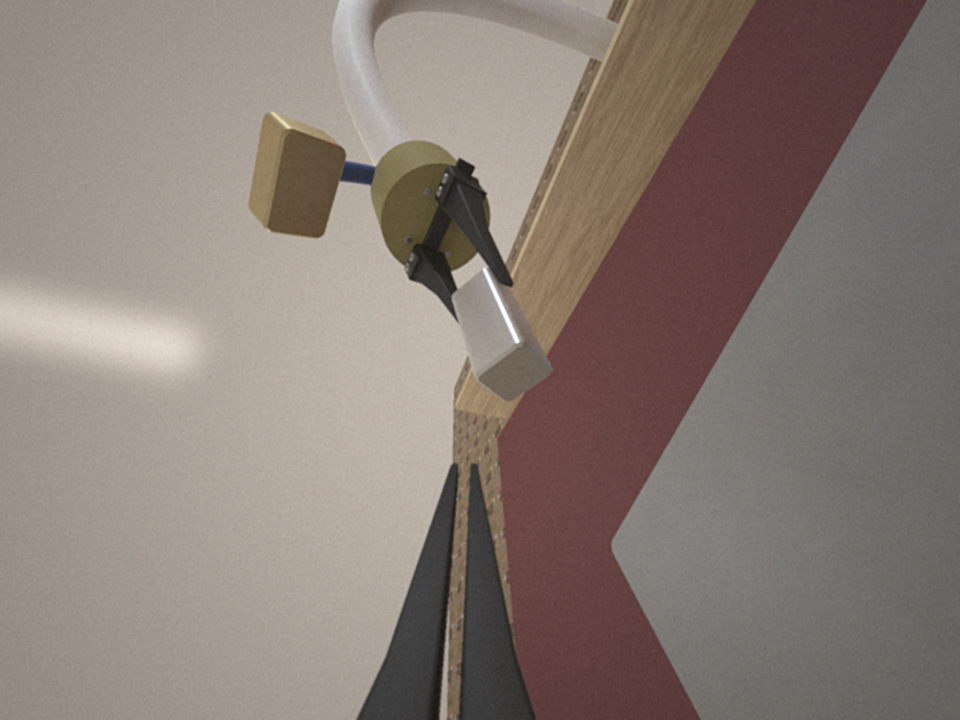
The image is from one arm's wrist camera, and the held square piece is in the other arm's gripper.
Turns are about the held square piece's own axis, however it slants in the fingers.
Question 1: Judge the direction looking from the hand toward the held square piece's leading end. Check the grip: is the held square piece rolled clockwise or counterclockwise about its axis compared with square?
counterclockwise
